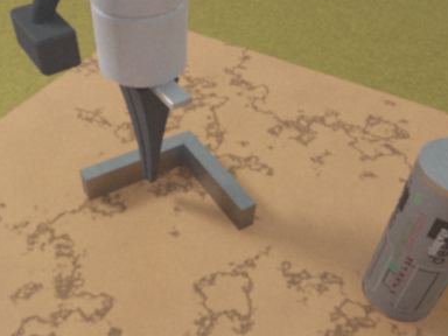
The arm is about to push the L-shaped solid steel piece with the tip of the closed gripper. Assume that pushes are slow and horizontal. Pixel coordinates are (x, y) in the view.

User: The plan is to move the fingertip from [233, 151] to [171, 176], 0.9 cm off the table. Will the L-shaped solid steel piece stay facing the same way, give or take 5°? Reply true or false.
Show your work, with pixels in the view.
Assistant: In the view, it goes mostly left.
The center of mass is at [175, 172].
The push's line passes through the center of mass.
Pushing left, through the center of mass, slides it with almost no turn.
Answer: true
